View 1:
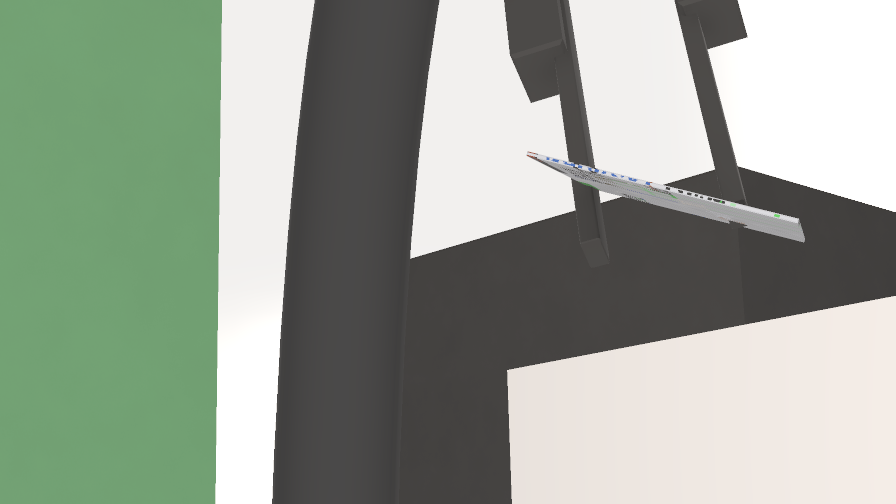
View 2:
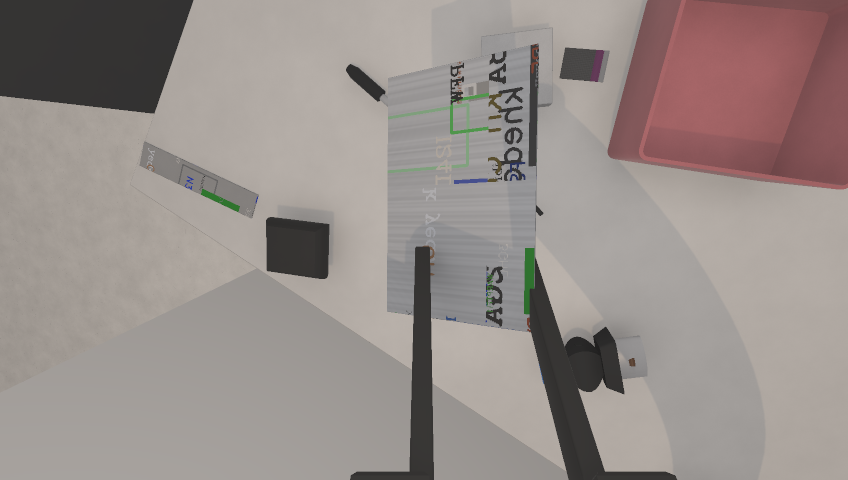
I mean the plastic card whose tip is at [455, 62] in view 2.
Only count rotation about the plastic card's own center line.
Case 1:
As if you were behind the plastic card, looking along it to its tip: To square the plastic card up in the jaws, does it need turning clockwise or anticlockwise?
clockwise
